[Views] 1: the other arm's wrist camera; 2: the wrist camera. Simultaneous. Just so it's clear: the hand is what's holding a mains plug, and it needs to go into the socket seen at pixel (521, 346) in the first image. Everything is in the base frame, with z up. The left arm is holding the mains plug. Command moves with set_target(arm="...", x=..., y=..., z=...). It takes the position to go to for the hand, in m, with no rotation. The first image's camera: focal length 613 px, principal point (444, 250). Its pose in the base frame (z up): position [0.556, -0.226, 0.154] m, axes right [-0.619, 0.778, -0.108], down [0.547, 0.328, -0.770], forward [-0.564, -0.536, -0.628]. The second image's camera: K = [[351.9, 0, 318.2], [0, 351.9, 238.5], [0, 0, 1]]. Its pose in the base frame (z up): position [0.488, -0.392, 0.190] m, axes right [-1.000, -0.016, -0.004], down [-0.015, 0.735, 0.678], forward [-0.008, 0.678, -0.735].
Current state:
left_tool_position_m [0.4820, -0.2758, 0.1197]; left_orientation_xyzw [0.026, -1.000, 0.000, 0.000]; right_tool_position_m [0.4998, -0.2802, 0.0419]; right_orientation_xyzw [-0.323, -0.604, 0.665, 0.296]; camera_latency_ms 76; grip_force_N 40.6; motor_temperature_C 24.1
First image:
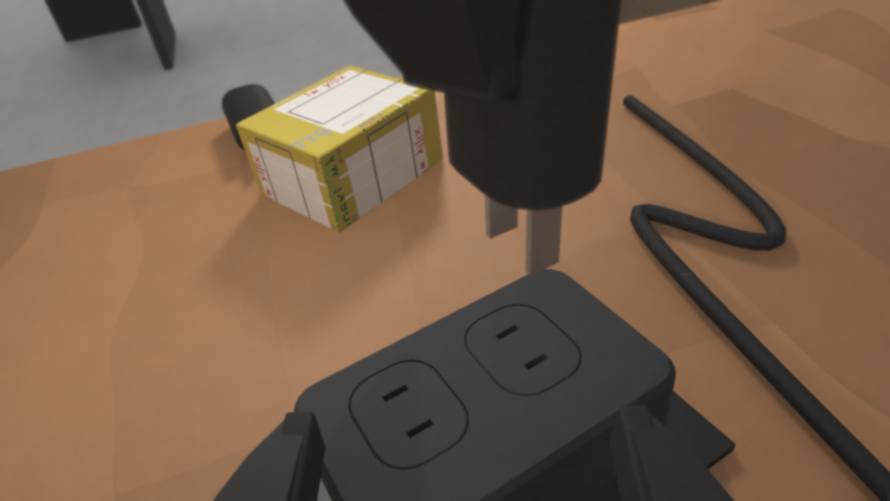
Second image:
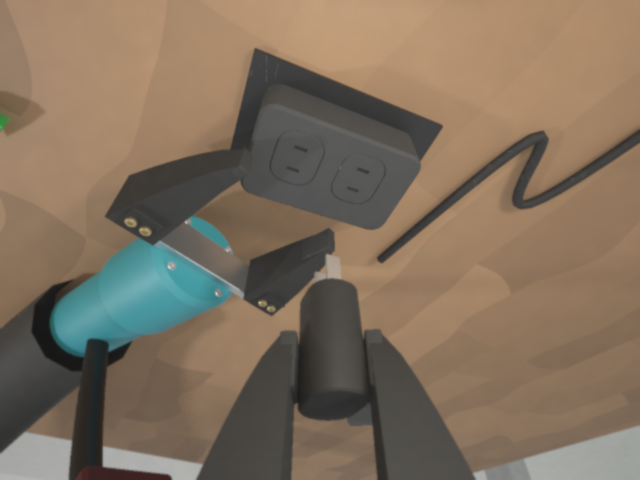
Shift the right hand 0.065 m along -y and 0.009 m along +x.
set_target(arm="right", x=0.5088, y=-0.3452, z=0.0419)
